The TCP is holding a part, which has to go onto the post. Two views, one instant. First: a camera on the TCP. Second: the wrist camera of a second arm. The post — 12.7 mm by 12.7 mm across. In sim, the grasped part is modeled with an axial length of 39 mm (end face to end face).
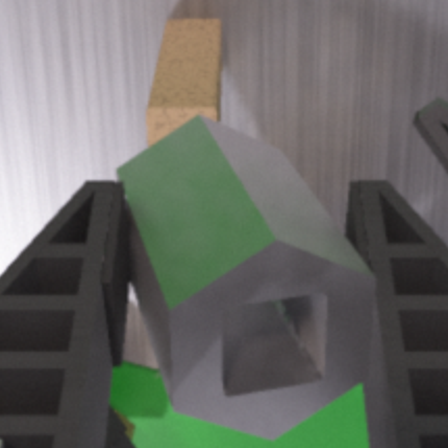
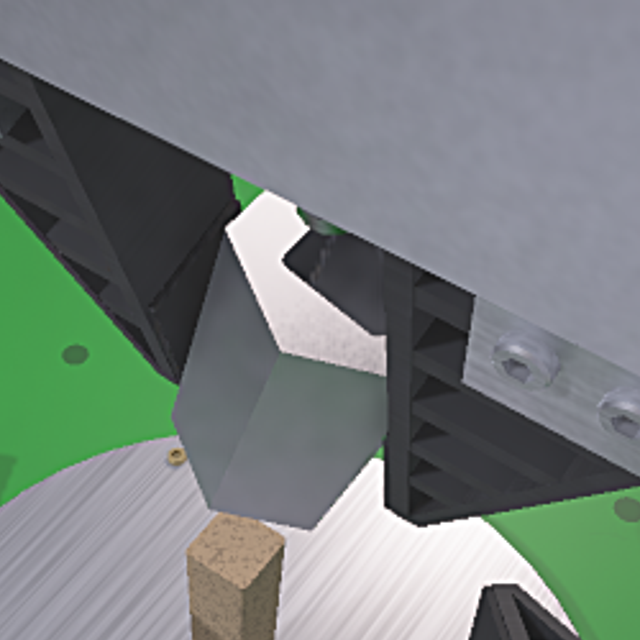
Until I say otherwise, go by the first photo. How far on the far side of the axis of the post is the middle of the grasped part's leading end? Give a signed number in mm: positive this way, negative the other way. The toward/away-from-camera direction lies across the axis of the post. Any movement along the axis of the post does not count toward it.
-2.7
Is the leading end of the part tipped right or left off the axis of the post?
left
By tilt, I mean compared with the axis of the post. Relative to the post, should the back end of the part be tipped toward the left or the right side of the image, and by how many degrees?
Toward the left side, 15 degrees
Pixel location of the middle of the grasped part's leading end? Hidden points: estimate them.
(200, 201)
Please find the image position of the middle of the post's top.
(182, 141)
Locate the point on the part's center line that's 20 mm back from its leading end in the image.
(233, 267)
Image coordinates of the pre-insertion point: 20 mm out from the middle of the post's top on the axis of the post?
(176, 189)
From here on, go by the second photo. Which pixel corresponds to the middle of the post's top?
(235, 545)
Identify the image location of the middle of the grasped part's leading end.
(271, 440)
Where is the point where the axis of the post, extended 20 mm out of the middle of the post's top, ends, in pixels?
(237, 474)
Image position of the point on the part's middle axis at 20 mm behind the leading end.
(311, 363)
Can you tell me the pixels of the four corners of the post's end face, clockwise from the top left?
(227, 501), (287, 538), (244, 590), (183, 551)
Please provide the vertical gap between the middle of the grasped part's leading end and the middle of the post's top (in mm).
29.2
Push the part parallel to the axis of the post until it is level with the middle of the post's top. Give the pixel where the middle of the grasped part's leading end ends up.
(263, 549)
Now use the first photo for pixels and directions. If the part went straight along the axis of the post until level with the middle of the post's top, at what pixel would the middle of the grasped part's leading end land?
(205, 129)
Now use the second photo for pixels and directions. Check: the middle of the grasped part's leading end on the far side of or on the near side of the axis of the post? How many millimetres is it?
0.5 mm to the near side
